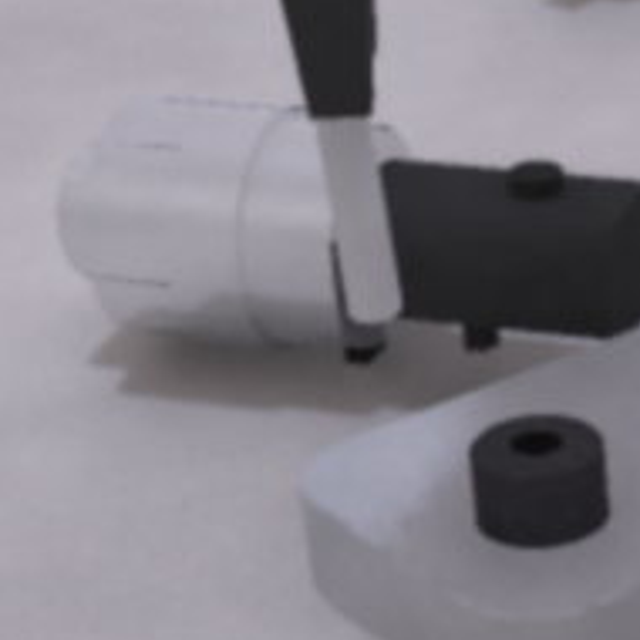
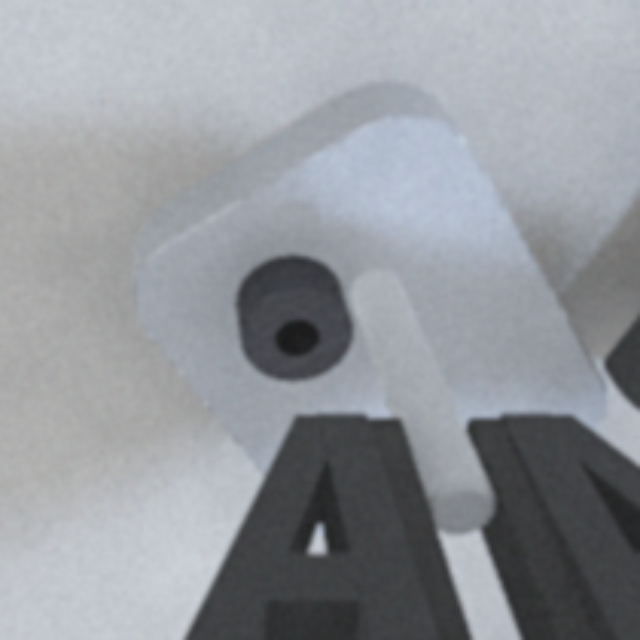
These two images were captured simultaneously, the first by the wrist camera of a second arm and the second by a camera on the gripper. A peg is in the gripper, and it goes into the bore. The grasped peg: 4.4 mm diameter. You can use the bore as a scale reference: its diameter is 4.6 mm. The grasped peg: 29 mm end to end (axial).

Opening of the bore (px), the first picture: (536, 443)
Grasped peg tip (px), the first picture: (376, 314)
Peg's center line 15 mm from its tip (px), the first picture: (346, 144)
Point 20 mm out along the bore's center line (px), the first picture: (515, 220)
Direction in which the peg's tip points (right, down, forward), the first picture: [0.09, 0.82, 0.56]
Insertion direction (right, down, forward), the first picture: [0.04, 0.83, 0.56]
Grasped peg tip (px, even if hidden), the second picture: (375, 289)
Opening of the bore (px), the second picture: (297, 338)
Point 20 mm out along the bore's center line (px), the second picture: (325, 470)
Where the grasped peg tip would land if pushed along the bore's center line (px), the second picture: (354, 231)
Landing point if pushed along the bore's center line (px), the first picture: (390, 429)
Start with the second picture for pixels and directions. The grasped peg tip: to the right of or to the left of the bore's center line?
Right
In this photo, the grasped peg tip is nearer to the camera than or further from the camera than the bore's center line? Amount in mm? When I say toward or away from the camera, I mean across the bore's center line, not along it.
Nearer, 10.3 mm
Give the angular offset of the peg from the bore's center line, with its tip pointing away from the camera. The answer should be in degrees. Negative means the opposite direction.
3
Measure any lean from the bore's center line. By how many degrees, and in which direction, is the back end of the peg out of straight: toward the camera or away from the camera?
3°, toward the camera
